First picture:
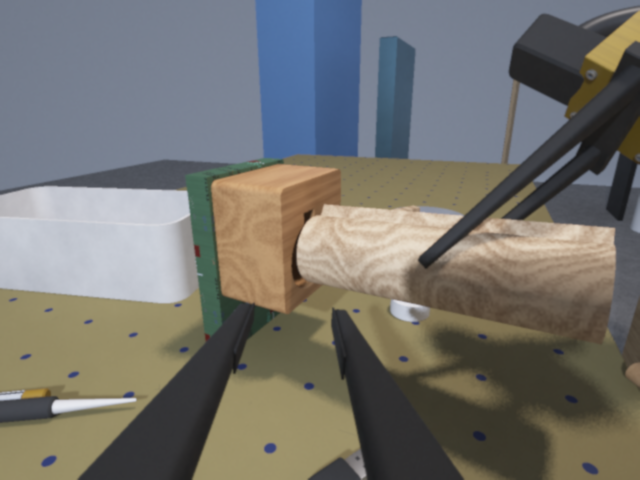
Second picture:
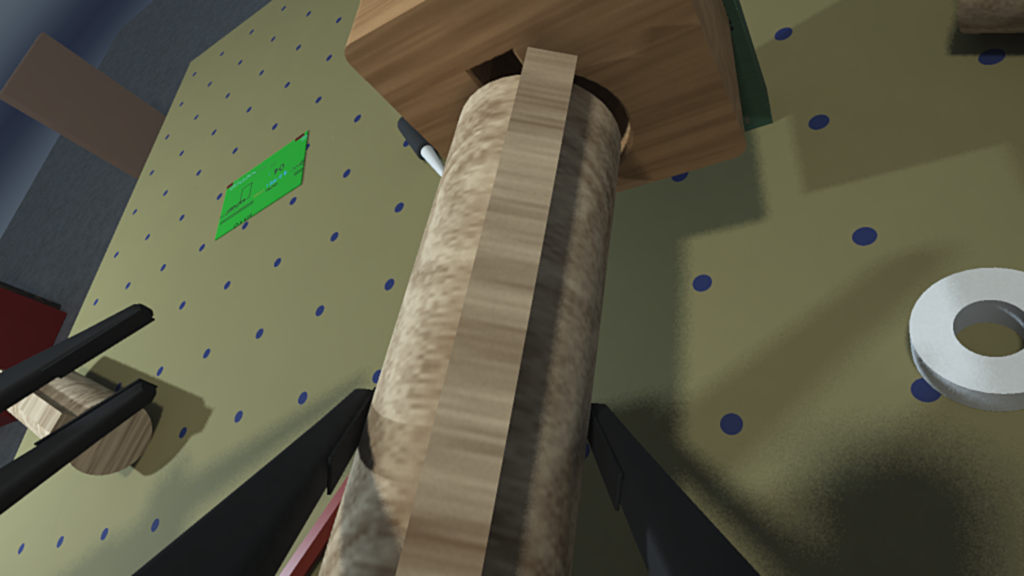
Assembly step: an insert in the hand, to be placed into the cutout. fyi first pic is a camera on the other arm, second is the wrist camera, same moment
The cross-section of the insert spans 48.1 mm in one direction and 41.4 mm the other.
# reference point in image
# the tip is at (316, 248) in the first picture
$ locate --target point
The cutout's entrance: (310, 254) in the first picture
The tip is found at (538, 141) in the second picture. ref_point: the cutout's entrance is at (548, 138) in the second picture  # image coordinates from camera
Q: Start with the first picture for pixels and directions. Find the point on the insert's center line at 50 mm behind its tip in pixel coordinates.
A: (393, 260)
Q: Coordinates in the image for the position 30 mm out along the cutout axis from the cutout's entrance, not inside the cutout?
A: (354, 263)
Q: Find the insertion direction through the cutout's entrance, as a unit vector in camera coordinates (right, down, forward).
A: [-0.87, -0.15, 0.46]
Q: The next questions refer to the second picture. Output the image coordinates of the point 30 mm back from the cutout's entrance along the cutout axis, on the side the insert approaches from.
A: (542, 232)
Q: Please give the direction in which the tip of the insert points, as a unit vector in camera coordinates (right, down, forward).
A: [0.18, -0.86, 0.49]
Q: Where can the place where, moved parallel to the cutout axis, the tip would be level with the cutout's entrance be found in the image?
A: (540, 127)
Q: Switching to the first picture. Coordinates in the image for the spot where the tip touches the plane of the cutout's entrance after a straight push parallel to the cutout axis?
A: (309, 247)
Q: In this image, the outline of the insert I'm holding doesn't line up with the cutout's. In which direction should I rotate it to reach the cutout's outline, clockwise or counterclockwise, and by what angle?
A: Counterclockwise, 36°.
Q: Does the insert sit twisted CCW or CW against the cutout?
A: It sits twisted 36° CW.
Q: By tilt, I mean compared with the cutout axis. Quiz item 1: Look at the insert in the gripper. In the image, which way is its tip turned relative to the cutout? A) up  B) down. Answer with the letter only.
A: B
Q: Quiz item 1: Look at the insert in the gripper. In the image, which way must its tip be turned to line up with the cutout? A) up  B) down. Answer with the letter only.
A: A
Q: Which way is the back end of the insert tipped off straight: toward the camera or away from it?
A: The back end is tipped toward the camera.
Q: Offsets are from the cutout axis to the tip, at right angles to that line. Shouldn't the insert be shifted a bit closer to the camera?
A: No
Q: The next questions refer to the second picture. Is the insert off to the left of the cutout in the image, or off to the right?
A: It's off to the left.
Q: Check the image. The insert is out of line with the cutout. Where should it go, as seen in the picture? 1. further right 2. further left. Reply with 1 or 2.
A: 1
